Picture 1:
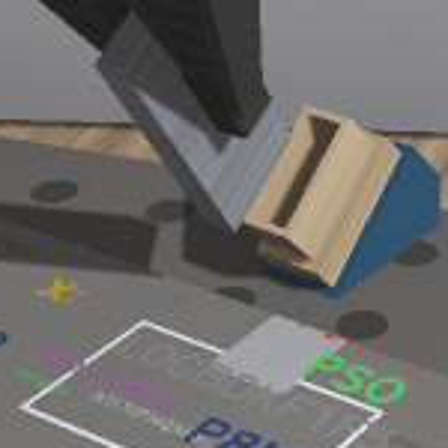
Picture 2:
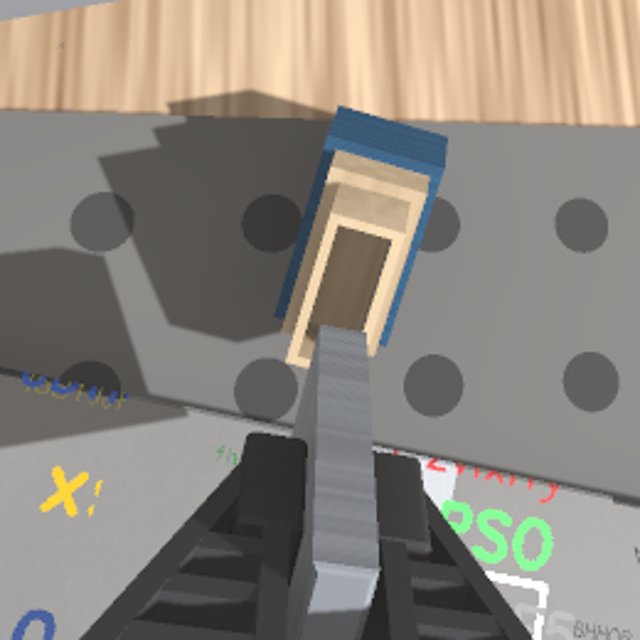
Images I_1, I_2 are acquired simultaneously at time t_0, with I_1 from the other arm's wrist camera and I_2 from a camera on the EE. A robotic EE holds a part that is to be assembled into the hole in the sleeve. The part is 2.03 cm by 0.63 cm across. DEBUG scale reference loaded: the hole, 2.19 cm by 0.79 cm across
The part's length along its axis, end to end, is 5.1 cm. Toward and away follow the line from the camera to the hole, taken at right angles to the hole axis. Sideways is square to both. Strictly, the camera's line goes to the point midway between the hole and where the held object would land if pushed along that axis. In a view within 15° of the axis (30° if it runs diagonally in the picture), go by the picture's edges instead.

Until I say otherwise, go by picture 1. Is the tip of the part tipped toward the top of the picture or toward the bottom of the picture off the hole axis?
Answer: Down

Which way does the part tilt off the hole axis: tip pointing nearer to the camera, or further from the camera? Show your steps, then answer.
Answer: If it were straight, the part would be seen about 39° from end-on
It's seen about 37° from end-on
Its back end leans 39 - 37 = 2° nearer to the camera, so its tip points further from the camera
Answer: Further

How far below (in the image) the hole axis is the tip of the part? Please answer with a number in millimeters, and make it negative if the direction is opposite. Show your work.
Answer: Tip at (250, 180), hole at (296, 170)
Gap along the axis ≈ 12.1 mm
Pushed straight in, it lands at (281, 208)
Its miss has a component of 39.0 px toward the bottom of the picture
Scale that way ≈ 5.56 px/mm
Offset = 39.0 / 5.56 = 7.0 mm
Answer: 7.0
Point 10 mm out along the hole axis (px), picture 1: (272, 146)
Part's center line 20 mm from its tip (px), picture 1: (212, 121)
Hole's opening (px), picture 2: (344, 299)
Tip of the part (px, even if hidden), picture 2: (325, 395)
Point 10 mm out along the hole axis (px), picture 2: (335, 336)
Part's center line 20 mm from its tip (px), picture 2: (323, 477)
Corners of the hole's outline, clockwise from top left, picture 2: (338, 224), (392, 239), (350, 370), (297, 356)
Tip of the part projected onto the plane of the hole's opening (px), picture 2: (336, 346)
